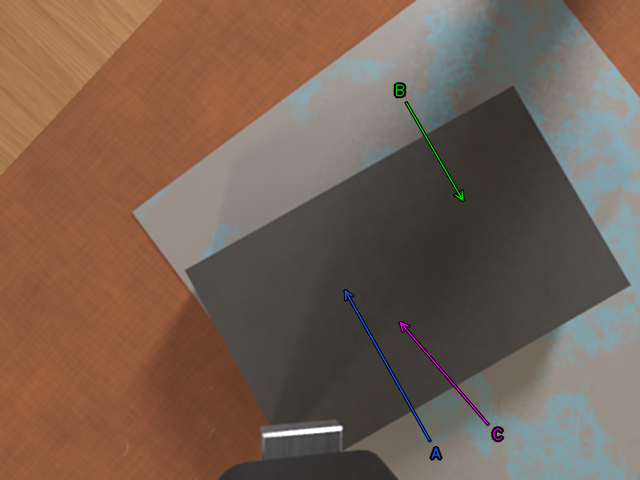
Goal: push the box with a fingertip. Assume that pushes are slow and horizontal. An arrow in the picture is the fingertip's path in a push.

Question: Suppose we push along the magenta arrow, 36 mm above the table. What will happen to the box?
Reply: It slides, and turns clockwise by about 10° (seen from above).
